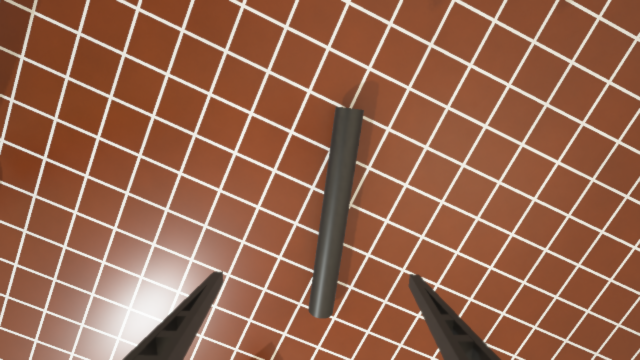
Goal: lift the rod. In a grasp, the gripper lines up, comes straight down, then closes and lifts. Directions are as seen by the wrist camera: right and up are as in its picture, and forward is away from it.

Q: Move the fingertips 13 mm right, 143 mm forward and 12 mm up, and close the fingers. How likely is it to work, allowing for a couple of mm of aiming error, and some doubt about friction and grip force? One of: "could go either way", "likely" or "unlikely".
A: likely

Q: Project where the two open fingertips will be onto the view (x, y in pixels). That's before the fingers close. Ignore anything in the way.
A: (287, 214) and (378, 216)

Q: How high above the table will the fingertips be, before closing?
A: 8 mm
